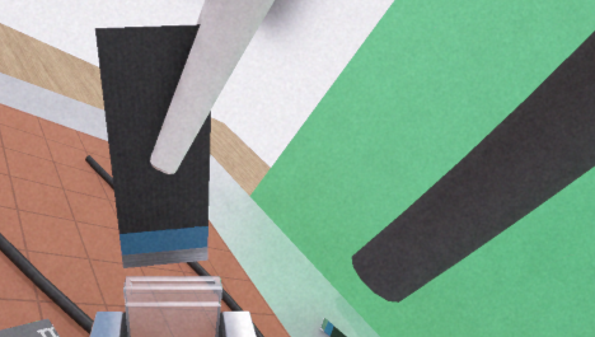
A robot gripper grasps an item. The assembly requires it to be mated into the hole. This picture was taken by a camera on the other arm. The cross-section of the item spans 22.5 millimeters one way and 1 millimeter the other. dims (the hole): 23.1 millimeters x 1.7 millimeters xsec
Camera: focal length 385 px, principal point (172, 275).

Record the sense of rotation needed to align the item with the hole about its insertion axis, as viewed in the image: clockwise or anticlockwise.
clockwise

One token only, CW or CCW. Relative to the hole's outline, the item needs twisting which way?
CW

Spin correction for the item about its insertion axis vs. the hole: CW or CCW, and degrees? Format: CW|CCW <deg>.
CW 8

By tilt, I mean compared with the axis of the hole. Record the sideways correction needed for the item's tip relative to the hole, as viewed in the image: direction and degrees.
Left, 2°

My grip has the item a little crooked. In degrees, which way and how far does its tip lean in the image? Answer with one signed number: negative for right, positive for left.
-2°

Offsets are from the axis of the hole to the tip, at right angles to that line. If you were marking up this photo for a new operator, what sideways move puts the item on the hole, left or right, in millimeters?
Right, 1.9 mm

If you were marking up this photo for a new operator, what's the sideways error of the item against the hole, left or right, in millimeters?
Left, 1.9 mm

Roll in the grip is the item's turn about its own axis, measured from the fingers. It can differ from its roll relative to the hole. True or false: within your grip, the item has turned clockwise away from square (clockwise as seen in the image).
False

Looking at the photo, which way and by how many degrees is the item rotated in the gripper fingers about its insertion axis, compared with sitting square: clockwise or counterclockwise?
counterclockwise, 8°

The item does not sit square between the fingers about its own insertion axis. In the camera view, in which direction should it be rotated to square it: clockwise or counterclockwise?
Clockwise

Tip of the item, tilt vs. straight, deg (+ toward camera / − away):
2°

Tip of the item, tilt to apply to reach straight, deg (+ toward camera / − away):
-2°

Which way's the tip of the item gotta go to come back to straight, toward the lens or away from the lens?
Away
